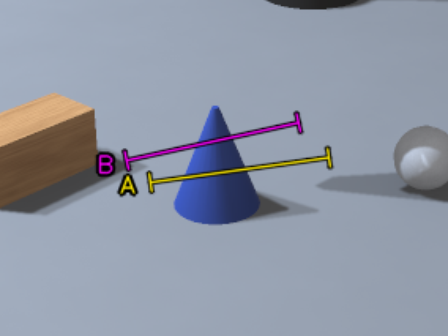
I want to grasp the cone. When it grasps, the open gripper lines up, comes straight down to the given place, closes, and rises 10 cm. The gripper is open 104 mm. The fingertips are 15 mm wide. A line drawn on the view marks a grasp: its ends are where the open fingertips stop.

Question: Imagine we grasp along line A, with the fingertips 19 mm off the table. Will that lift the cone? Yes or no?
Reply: Yes
